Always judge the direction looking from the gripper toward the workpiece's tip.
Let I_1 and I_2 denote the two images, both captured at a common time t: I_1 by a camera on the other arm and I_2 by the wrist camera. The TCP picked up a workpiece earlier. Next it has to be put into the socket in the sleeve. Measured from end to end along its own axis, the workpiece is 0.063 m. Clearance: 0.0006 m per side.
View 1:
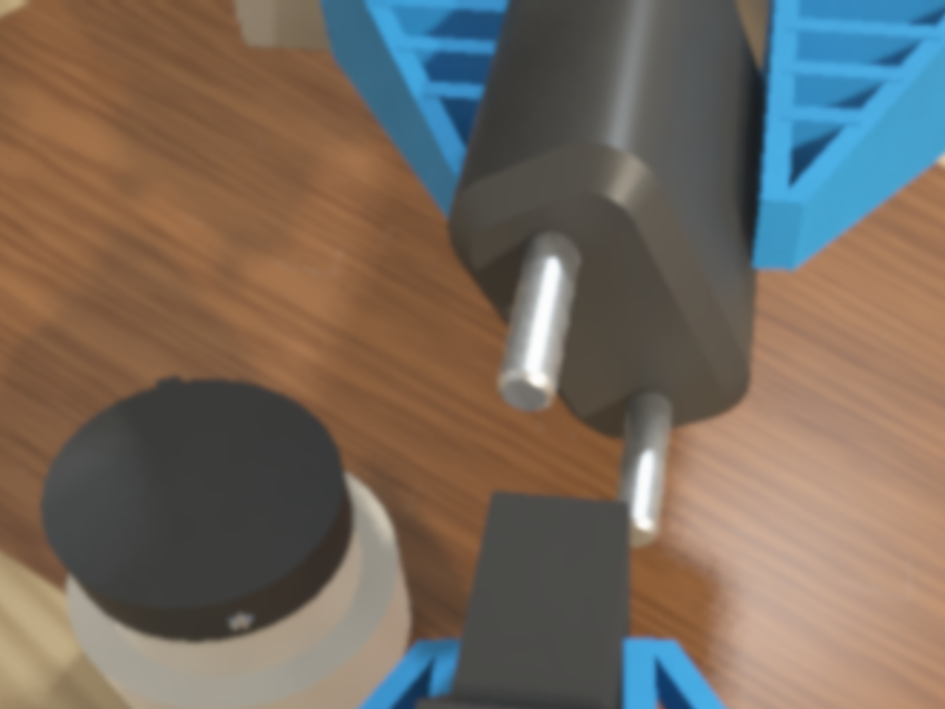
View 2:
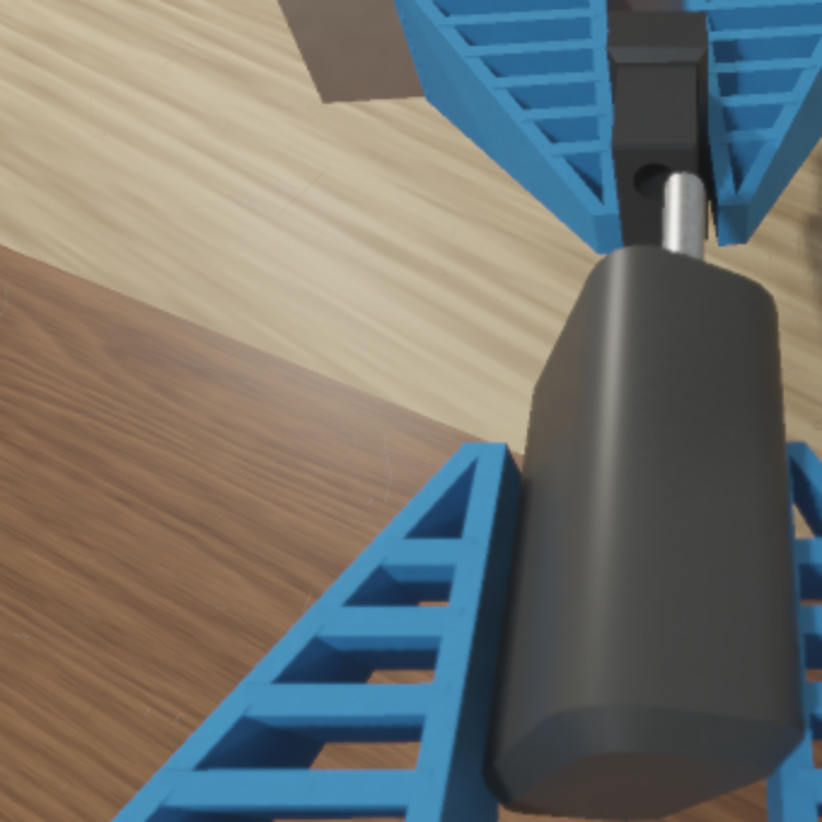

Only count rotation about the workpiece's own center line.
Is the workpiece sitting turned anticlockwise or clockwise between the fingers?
Clockwise
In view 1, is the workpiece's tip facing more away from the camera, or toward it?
Toward
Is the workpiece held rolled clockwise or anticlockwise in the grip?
Clockwise
